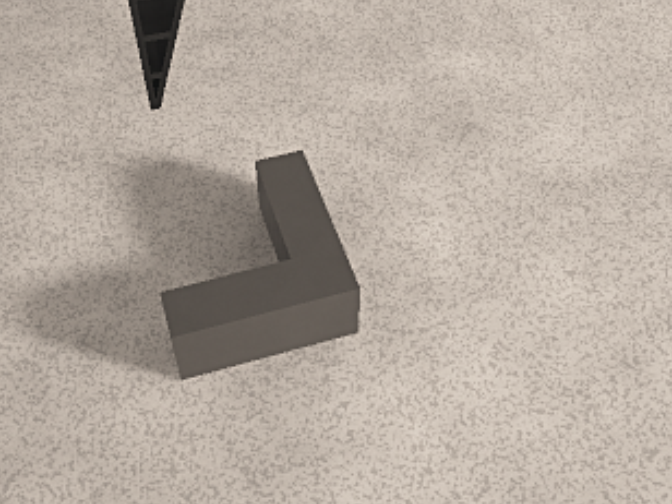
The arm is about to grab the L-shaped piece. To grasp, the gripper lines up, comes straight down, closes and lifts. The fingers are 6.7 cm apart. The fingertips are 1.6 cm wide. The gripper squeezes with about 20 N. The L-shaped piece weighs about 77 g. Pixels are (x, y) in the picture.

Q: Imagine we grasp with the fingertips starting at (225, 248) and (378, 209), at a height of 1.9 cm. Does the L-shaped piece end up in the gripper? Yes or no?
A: Yes
